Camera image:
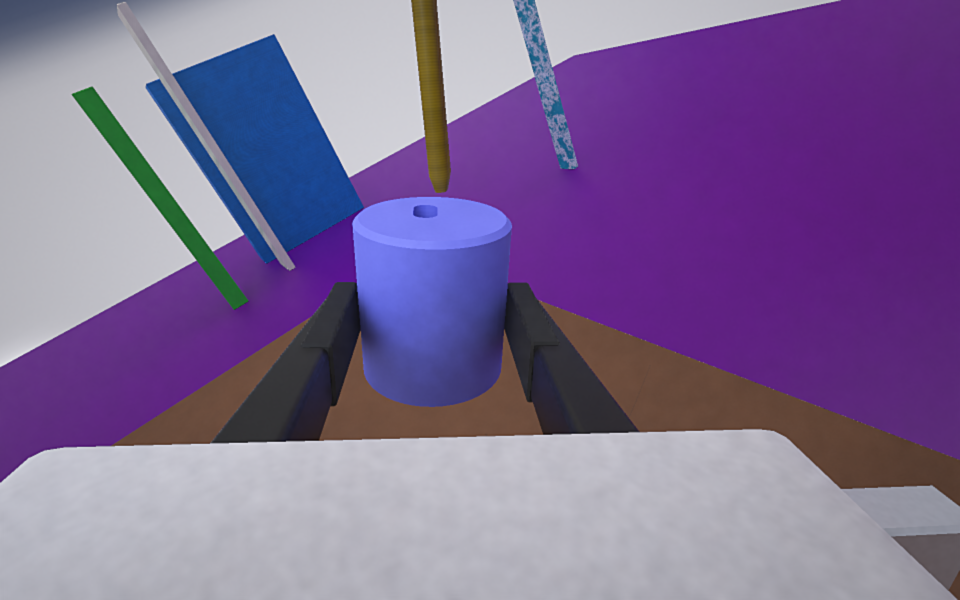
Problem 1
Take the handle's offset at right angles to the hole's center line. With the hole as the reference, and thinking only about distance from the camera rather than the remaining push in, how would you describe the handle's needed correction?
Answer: Closer to the camera

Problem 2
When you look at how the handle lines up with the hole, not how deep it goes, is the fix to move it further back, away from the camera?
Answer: No

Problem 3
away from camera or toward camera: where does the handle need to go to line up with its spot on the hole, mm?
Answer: toward camera, 1.8 mm

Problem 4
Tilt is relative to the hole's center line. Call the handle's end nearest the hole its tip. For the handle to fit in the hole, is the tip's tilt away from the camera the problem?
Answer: No

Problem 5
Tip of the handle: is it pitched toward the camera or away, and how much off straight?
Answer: Toward, 3°

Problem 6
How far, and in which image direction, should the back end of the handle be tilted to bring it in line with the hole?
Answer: 6° to the right

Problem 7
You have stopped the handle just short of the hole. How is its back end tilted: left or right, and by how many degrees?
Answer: Left, 6°

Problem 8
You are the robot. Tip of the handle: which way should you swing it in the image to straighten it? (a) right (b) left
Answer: b

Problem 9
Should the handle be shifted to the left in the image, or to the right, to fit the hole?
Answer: It should be shifted to the left.
